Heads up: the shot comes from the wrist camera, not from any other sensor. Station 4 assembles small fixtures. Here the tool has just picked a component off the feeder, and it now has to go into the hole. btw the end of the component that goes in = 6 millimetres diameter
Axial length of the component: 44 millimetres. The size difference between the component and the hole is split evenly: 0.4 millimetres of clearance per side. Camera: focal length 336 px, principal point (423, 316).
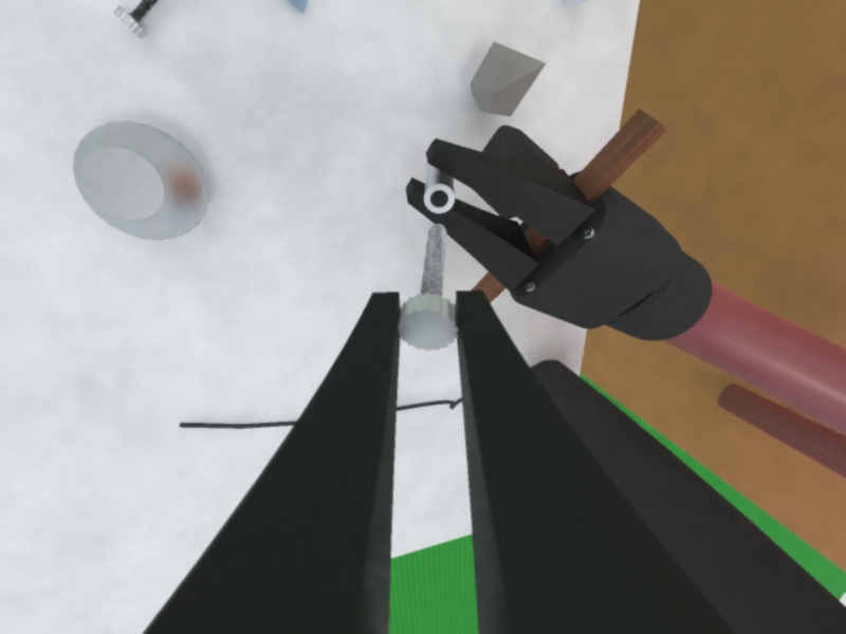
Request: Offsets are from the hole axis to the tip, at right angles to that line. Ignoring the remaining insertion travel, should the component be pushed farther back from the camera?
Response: No.
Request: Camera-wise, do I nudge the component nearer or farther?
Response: nearer
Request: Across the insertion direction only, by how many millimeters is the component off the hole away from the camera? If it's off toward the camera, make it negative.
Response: +1 mm
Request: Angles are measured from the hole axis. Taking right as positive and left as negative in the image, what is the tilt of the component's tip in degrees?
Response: 2.5°
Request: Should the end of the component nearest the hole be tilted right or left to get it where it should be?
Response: left
